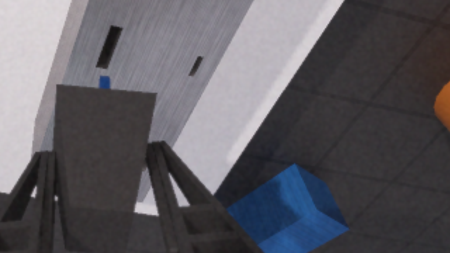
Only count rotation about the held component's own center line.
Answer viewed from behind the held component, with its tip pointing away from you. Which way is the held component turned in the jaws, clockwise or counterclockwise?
Clockwise
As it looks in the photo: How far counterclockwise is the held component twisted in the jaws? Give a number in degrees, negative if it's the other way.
-9
